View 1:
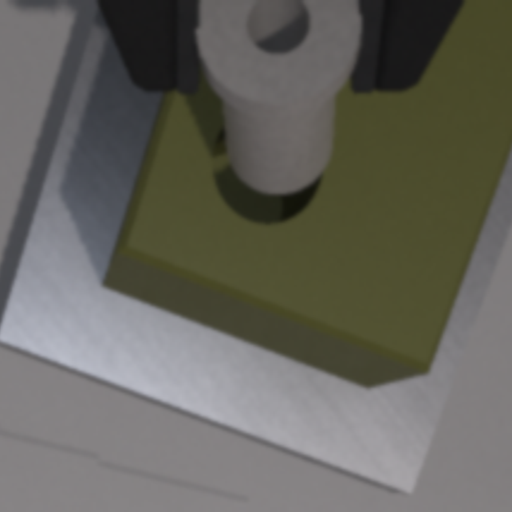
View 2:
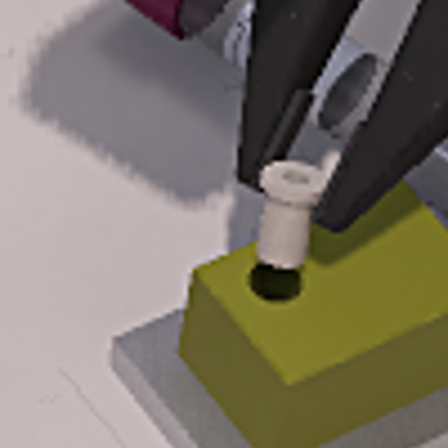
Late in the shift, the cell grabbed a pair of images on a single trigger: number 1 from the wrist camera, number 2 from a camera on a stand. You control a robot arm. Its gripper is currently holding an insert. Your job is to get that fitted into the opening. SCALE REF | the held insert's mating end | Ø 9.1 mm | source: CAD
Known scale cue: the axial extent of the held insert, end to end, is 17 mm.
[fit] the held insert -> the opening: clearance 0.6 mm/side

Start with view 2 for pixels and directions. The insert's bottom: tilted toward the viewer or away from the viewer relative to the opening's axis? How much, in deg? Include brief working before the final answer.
Bottom at [281, 255]
10 mm back along its center line: [289, 208]
If it were straight, that would be at [288, 220]
The difference has a component of 13.9 px away from the viewer
At about 4.07 px/mm, that's 13.9 / 4.07 = 3.4 mm
Its upper end leans asin(3.4 / 10) = 20° that way, so its bottom points toward the viewer
Answer: toward, 20 degrees

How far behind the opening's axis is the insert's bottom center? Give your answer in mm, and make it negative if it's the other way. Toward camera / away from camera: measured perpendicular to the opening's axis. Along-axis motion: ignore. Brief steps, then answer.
View 2: bottom at [281, 255], opening at [275, 282]
View 1: bottom at [279, 142], opening at [268, 163]
Let g be the gap along the axis, d the offset away from view 2's camera, and s the offset to the right in view 2
s ≈ 0.0 mm
In view 2 it looks 5.1 mm out along the axis: 0.65 g + 0.76 d = 5.1
In view 1 it looks -0.4 mm across the axis (right is positive): -0.92 d + 0.39 s = -0.4
Solving: g = 7.3 mm, d = 0.4 mm
Answer: 0.4

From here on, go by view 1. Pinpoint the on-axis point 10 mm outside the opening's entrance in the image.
[287, 139]

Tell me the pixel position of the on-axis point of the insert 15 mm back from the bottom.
[278, 36]

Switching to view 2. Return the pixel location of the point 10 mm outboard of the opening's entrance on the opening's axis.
[282, 247]

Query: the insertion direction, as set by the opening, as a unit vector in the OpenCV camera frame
[-0.05, 0.68, 0.73]

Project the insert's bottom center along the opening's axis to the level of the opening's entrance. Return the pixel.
[275, 280]

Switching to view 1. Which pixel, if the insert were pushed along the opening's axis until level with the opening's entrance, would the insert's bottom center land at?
[265, 159]

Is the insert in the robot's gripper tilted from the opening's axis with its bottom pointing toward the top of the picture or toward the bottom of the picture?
down

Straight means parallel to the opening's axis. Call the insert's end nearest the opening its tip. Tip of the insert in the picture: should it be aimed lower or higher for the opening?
higher
